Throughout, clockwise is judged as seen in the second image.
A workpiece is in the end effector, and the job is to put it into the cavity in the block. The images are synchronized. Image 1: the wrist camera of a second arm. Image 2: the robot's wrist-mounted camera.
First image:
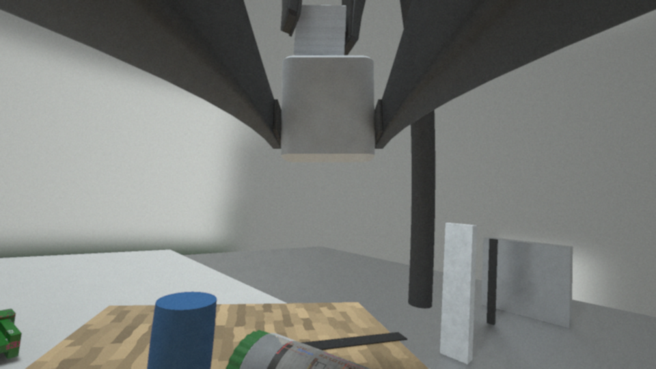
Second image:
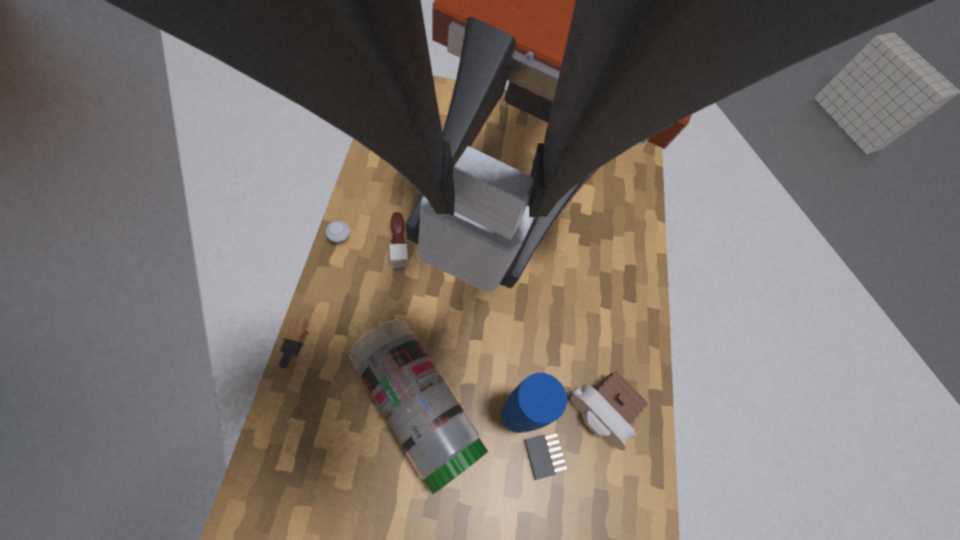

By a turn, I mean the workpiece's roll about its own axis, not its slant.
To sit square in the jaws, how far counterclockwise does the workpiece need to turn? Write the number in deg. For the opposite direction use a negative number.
25.0

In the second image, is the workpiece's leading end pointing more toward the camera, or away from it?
Away

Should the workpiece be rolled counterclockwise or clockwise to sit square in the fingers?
Counterclockwise
